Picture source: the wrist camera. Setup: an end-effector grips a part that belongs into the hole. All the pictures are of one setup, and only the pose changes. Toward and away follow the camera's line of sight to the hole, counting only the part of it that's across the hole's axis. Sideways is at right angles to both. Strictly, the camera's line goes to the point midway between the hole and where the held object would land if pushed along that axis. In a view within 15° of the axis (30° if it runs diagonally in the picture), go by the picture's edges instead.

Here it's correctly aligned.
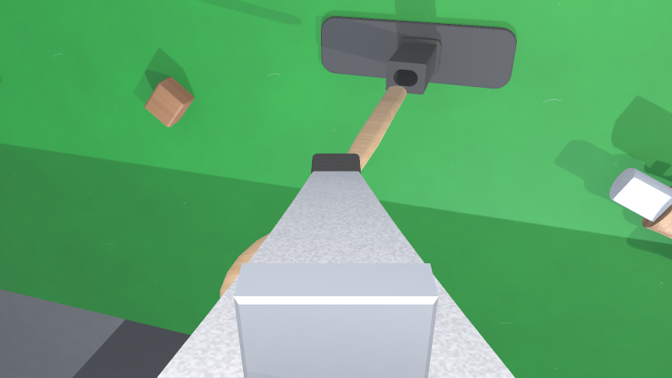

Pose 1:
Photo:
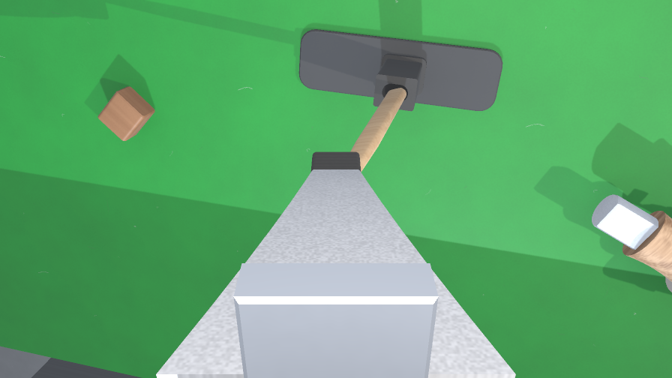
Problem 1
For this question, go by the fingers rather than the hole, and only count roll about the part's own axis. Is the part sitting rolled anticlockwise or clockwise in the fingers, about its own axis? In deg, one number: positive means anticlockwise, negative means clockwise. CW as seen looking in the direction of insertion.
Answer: 17
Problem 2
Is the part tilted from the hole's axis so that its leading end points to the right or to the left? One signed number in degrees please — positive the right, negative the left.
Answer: 4
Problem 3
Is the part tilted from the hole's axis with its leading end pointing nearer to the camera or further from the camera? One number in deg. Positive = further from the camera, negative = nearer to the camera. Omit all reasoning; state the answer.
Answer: -7
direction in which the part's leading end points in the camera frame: [0.29, -0.48, 0.83]

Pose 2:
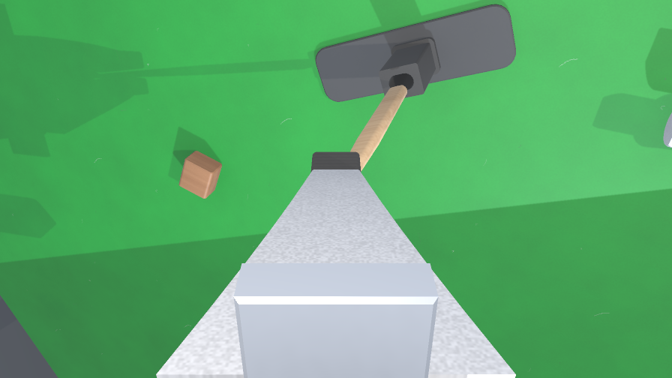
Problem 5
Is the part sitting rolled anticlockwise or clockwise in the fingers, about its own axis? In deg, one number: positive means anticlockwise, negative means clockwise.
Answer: 18
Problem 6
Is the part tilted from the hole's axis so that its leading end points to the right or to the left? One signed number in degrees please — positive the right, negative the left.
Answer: 0
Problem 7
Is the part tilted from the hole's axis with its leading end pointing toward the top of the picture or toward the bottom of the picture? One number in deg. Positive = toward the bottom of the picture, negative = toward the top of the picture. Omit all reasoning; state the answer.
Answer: -1
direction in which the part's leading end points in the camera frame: [0.30, -0.49, 0.82]

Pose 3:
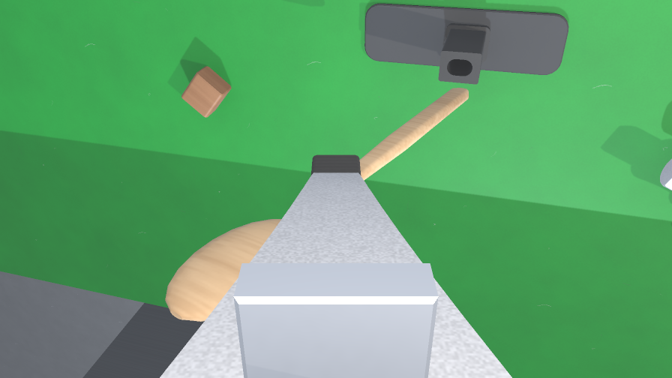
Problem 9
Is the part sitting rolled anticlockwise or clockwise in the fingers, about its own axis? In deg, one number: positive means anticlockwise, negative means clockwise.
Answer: 3
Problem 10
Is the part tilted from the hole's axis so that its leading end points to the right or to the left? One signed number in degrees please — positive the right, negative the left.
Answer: 18
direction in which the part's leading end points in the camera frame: [0.57, -0.44, 0.69]

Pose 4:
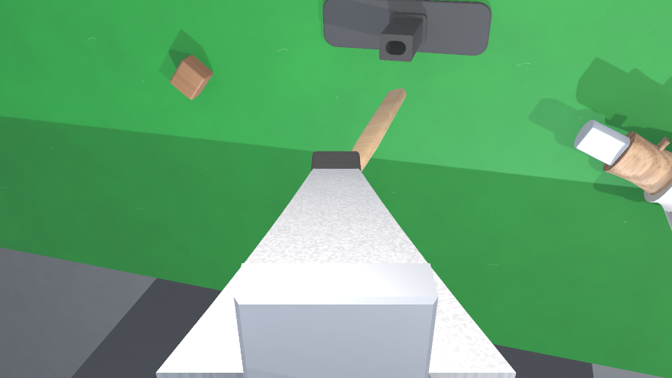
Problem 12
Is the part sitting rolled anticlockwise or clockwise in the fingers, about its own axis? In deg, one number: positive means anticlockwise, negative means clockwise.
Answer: 20
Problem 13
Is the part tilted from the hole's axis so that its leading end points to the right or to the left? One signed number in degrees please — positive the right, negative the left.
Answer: 1
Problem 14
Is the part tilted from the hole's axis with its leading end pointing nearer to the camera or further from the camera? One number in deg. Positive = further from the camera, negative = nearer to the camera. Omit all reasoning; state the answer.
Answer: 2
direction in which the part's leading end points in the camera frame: [0.29, -0.48, 0.83]
